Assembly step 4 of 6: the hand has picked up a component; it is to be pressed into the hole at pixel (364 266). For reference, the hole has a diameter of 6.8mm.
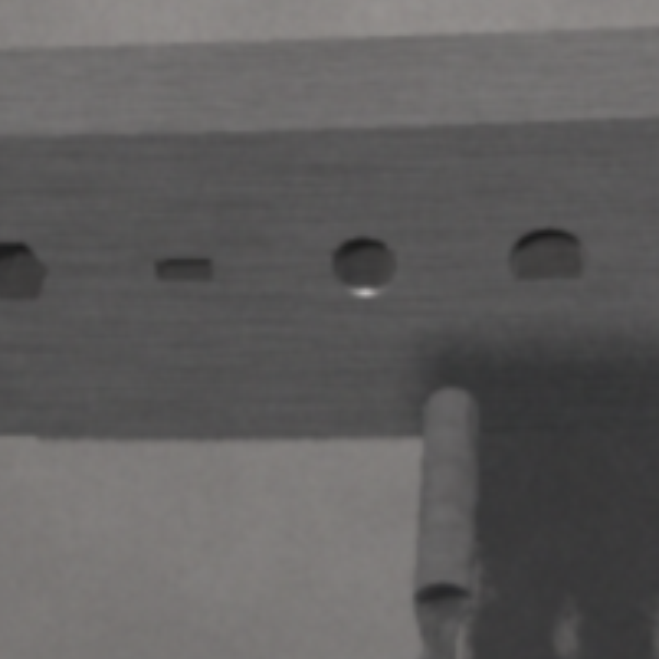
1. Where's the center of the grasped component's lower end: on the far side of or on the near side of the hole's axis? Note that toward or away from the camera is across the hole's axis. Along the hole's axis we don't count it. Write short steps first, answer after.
Leading end at (452, 404), hole at (364, 266)
Gap along the axis ≈ 25.6 mm
Pushed straight in, it lands at (461, 242)
Its miss has a component of 33.2 px to the near side
Scale that way ≈ 7.77 px/mm
Offset = 33.2 / 7.77 = 4.3 mm
=> Near side
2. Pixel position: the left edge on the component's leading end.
(430, 402)
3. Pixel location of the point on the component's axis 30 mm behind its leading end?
(441, 647)
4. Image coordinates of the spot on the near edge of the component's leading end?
(453, 388)
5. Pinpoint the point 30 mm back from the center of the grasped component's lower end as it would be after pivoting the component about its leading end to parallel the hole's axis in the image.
(439, 648)
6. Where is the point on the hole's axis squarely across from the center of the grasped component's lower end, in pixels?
(343, 429)
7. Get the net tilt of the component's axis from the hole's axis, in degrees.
0 degrees
